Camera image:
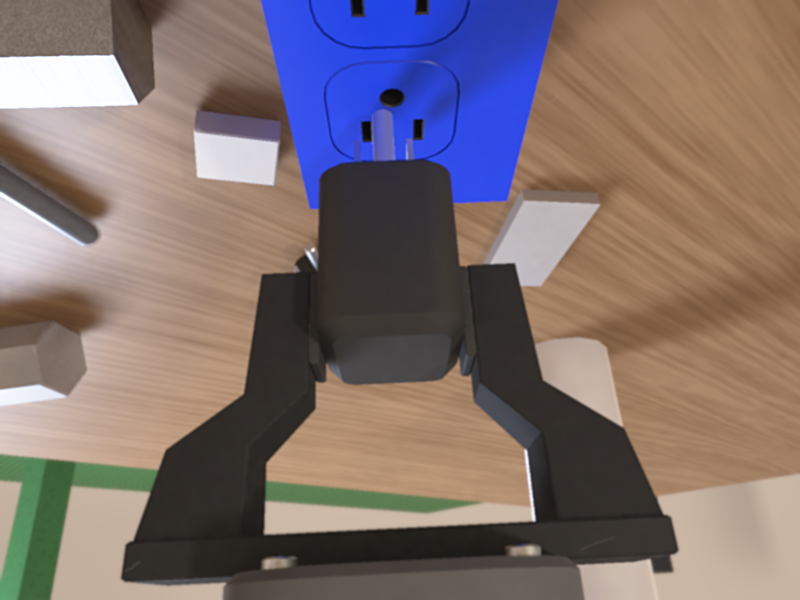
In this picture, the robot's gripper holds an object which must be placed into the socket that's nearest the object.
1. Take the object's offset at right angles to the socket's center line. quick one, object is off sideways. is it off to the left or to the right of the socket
to the left
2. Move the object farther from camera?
No
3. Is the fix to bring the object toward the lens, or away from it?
Toward the lens, 1.4 mm.
